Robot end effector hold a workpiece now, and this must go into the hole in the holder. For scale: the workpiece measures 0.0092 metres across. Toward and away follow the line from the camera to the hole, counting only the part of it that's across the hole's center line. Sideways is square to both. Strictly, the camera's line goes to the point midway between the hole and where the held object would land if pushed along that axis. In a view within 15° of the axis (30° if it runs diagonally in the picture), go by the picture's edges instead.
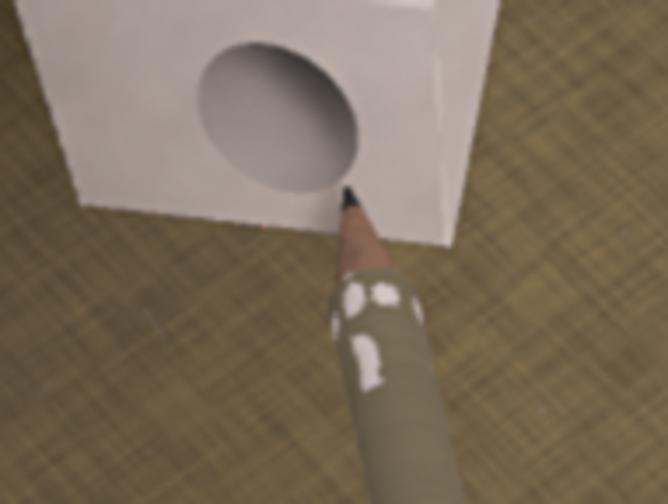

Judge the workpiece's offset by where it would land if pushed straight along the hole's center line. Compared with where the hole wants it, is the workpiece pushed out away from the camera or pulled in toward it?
Pushed out

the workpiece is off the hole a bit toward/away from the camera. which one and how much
away, 2 mm

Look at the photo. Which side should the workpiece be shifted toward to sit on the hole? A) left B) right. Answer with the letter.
A

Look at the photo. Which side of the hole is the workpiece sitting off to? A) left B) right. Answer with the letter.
B

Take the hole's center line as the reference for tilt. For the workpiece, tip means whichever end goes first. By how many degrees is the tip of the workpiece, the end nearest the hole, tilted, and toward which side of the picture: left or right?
19° to the left
